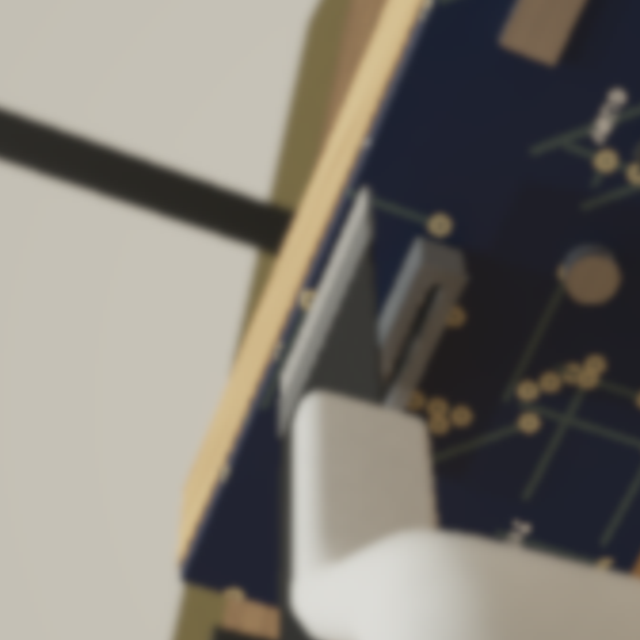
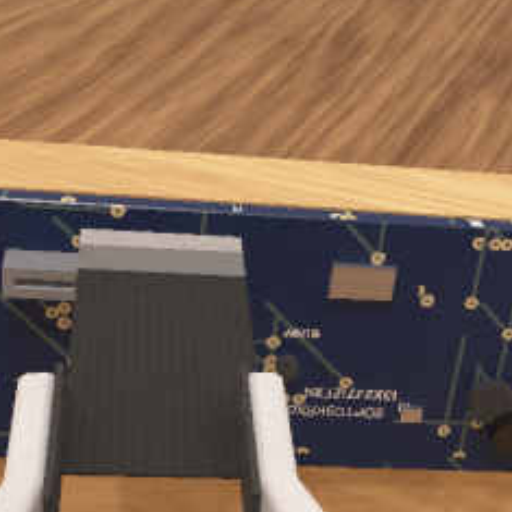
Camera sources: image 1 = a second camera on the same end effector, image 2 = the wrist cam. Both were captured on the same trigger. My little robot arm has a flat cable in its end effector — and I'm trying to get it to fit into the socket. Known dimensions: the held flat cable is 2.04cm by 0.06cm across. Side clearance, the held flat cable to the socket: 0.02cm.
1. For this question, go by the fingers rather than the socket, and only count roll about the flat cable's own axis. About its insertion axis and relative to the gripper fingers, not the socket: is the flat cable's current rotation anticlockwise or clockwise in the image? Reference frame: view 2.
clockwise
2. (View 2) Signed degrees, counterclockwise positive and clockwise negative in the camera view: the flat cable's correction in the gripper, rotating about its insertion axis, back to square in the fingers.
3°
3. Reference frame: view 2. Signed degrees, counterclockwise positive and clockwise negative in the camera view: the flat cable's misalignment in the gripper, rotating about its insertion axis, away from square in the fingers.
-3°
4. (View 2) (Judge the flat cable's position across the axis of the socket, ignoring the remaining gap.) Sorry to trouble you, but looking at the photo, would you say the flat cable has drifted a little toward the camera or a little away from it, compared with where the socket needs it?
toward
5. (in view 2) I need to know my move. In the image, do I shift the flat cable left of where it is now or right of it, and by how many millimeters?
Left of it, 8.4 mm
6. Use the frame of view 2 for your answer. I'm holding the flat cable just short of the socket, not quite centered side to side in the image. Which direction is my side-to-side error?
Rightward.
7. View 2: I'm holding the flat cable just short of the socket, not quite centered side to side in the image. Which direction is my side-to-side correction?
Leftward.
